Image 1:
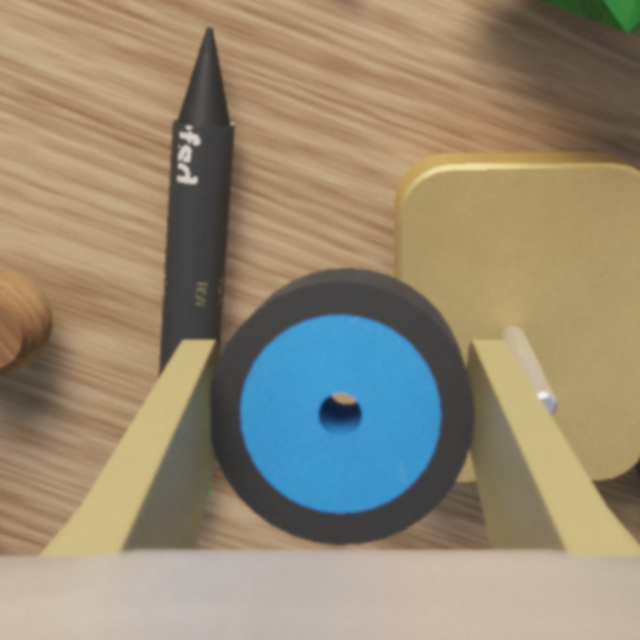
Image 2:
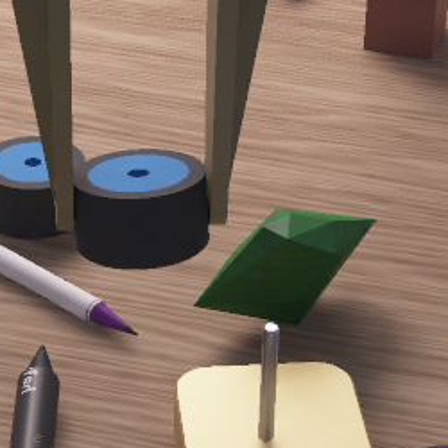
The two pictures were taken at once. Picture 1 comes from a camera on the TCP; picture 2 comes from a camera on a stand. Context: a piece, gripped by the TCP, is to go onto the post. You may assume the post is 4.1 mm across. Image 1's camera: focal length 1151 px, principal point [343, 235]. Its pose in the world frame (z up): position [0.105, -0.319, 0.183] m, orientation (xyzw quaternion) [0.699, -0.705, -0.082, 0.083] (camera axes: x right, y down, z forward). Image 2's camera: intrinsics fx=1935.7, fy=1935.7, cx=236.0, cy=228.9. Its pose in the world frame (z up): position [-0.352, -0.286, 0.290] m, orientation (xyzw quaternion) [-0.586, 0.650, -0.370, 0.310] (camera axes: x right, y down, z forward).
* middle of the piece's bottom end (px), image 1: [347, 384]
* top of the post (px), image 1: [545, 406]
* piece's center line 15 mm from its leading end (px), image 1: [341, 408]
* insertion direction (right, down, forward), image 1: [0.00, -0.23, 0.97]
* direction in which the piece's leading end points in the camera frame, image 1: [0.05, -0.07, 1.00]
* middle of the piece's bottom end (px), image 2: [143, 243]
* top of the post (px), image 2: [271, 327]
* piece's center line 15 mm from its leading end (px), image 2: [139, 187]
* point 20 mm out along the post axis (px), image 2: [274, 259]
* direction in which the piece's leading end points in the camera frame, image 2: [0.04, 0.92, 0.39]
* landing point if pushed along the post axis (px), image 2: [142, 307]
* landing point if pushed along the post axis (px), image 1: [346, 340]
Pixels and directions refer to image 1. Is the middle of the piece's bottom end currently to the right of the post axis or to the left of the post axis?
left
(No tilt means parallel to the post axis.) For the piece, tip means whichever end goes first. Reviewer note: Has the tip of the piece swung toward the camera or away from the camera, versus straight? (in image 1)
The tip has swung 10° away from the camera.
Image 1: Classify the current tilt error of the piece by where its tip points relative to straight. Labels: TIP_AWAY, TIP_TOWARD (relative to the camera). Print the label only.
TIP_AWAY
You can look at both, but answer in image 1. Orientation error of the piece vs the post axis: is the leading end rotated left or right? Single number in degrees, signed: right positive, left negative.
0
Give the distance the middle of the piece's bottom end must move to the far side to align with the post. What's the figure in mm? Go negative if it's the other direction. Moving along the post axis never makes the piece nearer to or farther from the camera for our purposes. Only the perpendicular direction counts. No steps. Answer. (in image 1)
18.4
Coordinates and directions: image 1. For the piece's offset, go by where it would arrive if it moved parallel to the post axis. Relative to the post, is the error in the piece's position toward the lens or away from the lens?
Toward the lens
